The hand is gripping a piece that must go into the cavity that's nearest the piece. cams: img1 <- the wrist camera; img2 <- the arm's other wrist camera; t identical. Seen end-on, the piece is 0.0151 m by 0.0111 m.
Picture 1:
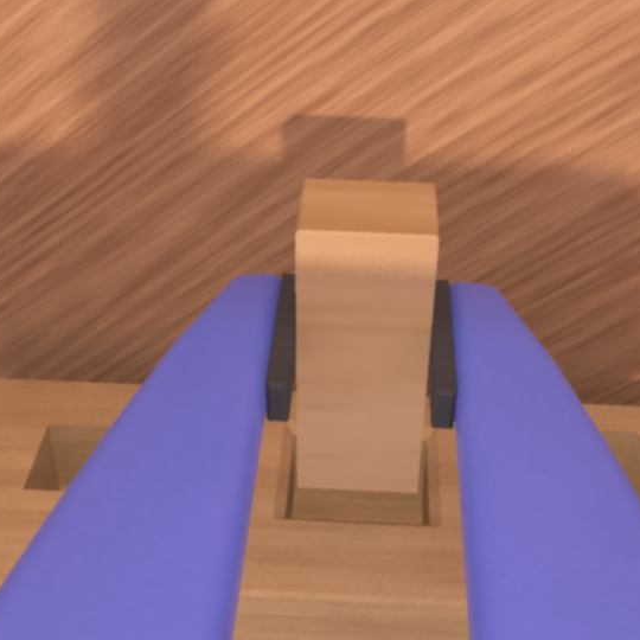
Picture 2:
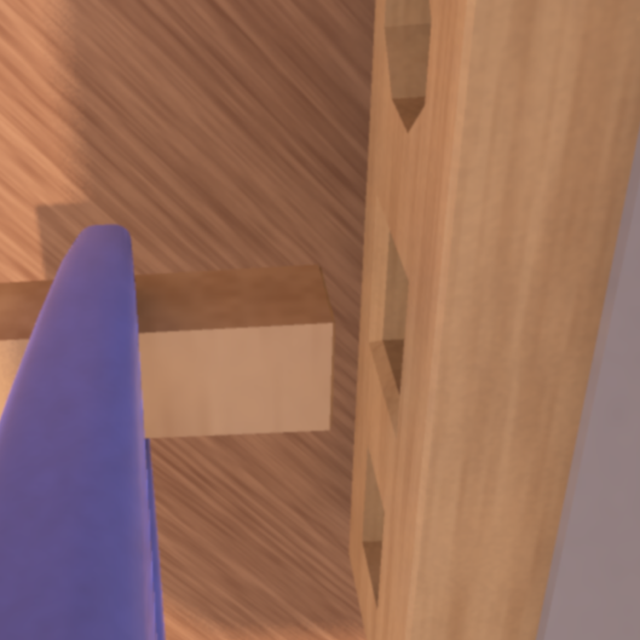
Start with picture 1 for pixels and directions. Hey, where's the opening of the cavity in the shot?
[359, 470]
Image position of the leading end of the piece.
[358, 459]
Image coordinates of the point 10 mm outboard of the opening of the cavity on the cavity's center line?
[361, 418]
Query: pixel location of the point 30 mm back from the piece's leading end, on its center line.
[365, 274]
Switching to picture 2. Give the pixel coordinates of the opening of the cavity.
[386, 315]
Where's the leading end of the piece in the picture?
[326, 346]
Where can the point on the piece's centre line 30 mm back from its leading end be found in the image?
[64, 360]
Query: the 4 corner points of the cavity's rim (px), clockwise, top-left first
[378, 210], [405, 285], [394, 422], [371, 340]
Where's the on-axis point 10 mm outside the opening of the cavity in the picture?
[299, 320]
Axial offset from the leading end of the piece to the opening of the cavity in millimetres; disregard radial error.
7.6 mm
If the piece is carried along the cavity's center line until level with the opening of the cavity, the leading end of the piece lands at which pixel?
[394, 343]
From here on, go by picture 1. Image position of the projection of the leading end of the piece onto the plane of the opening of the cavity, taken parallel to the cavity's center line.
[356, 498]
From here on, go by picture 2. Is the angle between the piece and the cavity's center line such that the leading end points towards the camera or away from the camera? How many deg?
0.0°
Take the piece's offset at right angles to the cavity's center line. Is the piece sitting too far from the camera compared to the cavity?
No
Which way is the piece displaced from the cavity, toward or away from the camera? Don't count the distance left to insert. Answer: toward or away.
toward
